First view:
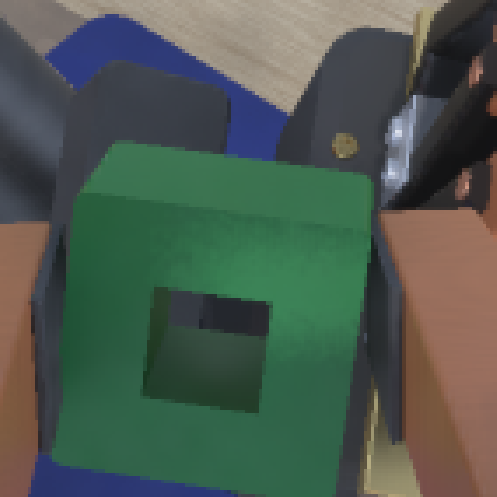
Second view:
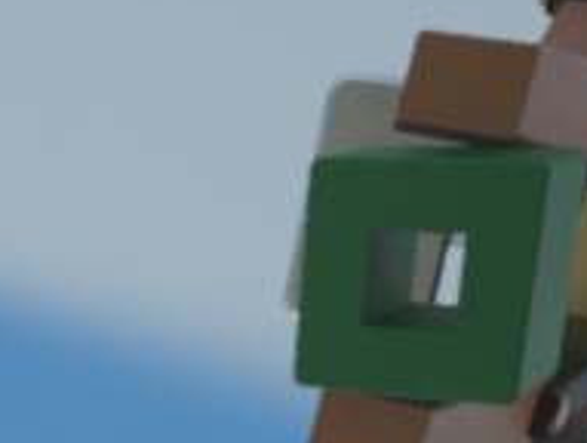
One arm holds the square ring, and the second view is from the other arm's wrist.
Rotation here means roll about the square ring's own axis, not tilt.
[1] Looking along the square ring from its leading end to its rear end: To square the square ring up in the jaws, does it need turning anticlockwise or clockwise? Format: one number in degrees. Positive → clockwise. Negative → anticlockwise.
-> 8

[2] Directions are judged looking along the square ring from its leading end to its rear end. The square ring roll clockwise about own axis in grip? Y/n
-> No

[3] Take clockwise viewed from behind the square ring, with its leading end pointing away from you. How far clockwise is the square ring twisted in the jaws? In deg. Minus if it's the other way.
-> 8

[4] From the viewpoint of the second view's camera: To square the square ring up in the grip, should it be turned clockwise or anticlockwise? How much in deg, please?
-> 8° clockwise
